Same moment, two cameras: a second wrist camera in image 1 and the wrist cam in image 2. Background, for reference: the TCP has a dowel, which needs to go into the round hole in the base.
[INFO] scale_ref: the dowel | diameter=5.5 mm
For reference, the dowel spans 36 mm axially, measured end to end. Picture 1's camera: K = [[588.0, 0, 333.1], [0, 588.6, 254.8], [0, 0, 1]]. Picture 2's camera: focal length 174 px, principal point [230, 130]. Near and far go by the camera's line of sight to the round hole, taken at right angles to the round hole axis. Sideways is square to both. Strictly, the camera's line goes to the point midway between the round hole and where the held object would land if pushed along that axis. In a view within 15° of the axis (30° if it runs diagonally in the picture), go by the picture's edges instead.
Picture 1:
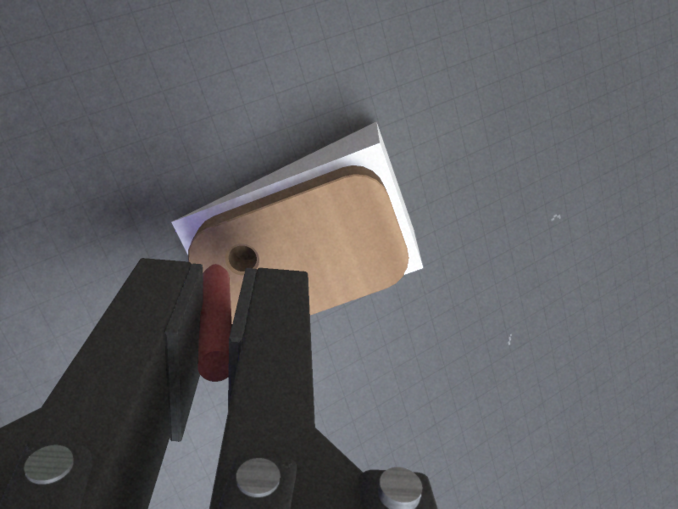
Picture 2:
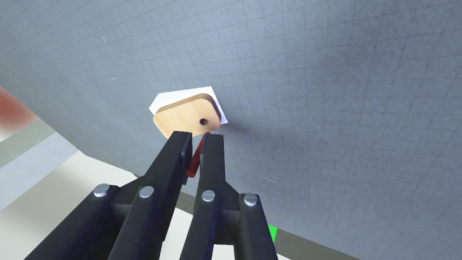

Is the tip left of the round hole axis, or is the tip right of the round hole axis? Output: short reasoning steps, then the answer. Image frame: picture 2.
Tip at [208, 133], round hole at [204, 122]
Gap along the axis ≈ 10.9 mm
Pushed straight in, it lands at [210, 124]
Its miss has a component of 6.1 px right
Scale that way ≈ 1.34 px/mm
Offset = 6.1 / 1.34 = 4.6 mm
Answer: Right
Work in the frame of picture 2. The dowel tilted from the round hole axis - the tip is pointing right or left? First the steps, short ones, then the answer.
Tip at [208, 133]
30 mm back along its center line: [193, 165]
If it were straight, that would be at [201, 167]
The difference has a component of 8.1 px left
At about 1.78 px/mm, that's 8.1 / 1.78 = 4.6 mm
Its back end leans asin(4.6 / 30) = 9° that way, so its tip points right
Answer: Right
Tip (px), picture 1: [215, 271]
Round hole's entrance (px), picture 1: [242, 259]
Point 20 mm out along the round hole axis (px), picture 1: [230, 297]
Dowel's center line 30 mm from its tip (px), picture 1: [215, 346]
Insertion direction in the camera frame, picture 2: [0.02, -0.62, 0.79]
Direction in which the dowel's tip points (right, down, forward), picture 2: [0.17, -0.59, 0.79]
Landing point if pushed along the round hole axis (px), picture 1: [223, 252]
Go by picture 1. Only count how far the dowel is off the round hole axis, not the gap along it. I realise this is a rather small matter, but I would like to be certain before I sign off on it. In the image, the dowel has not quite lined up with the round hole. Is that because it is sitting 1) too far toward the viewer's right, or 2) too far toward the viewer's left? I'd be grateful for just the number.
2
